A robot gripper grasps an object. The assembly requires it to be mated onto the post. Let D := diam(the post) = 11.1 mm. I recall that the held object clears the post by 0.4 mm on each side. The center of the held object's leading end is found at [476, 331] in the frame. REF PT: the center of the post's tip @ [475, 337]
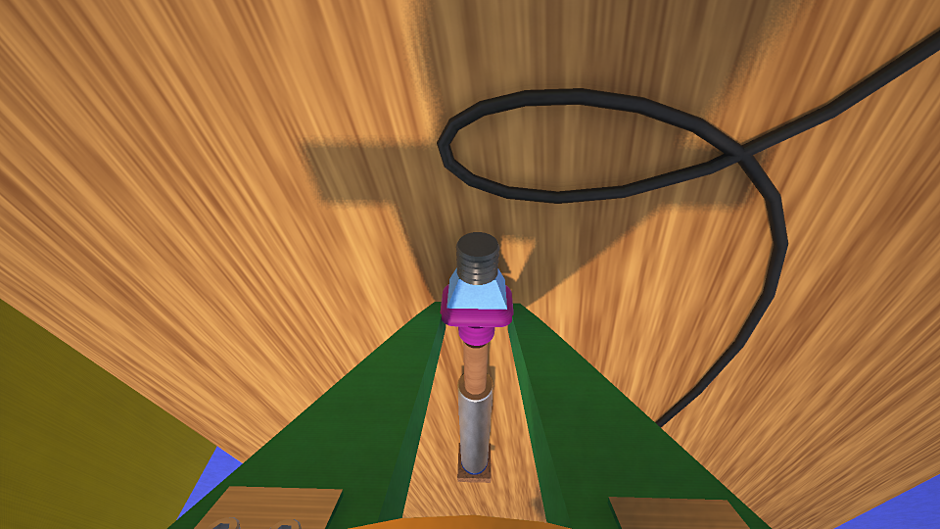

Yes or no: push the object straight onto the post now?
Yes. It's lined up and straight, so slide it straight on.
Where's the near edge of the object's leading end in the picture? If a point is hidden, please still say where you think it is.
[476, 346]
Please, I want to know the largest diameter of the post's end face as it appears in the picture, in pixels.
25 px
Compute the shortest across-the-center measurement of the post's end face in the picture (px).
20 px
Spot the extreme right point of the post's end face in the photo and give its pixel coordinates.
[488, 338]
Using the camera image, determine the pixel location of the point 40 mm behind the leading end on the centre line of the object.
[477, 259]
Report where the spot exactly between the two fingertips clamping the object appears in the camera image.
[476, 314]
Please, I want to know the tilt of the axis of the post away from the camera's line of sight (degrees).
37.5°
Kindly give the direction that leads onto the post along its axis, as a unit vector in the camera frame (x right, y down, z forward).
[0.00, 0.76, 0.65]
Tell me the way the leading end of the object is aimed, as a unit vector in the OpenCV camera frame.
[0.00, 0.76, 0.65]
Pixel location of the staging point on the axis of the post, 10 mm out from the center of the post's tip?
[476, 323]
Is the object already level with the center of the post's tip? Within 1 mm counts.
No
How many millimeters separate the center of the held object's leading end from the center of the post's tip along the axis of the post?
5.0 mm
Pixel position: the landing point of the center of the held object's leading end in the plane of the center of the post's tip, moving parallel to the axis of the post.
[476, 338]
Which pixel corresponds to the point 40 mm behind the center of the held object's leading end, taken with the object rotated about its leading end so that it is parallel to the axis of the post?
[477, 259]
